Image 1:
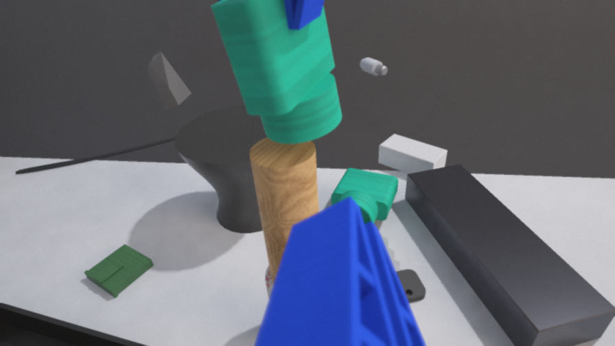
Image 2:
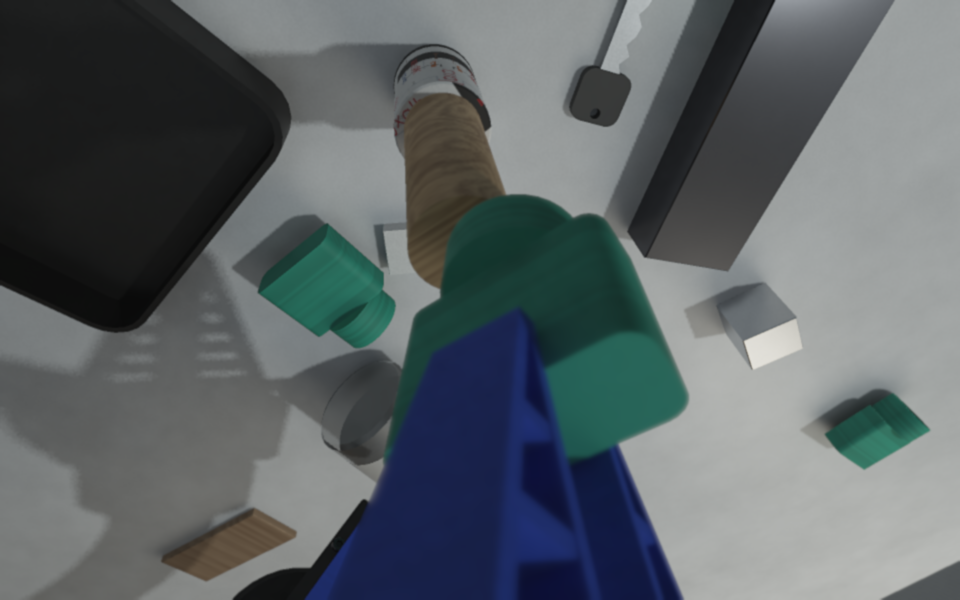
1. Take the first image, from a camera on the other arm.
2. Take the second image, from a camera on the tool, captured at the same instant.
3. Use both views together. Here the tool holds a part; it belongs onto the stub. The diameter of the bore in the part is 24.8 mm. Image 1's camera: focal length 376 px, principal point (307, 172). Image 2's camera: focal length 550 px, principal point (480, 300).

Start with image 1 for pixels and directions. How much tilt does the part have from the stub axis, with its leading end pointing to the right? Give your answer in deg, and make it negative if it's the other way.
9

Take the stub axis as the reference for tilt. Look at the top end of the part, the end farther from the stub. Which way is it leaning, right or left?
Left

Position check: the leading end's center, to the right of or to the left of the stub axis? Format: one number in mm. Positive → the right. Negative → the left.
8.2

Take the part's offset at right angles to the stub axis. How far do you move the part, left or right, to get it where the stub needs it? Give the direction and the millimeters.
8.2 mm left

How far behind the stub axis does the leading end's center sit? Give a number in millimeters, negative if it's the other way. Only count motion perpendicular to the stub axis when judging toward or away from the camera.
4.5

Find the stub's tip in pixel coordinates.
(282, 149)

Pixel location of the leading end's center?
(303, 123)

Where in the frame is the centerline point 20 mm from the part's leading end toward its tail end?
(289, 68)

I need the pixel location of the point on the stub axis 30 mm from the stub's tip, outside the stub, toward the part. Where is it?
(272, 65)

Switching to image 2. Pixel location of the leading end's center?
(516, 259)

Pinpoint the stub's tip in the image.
(464, 247)

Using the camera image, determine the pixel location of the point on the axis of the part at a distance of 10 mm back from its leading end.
(517, 287)

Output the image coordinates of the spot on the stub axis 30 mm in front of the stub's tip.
(482, 346)

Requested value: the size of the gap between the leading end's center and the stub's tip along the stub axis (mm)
7.1 mm

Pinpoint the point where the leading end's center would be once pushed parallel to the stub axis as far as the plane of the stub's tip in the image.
(510, 240)

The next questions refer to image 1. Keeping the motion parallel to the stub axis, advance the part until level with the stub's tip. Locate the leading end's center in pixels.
(304, 141)

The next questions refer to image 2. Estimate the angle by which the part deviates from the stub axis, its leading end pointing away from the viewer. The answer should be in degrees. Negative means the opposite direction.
6

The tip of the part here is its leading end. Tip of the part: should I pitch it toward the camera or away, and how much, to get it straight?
Toward, 6°
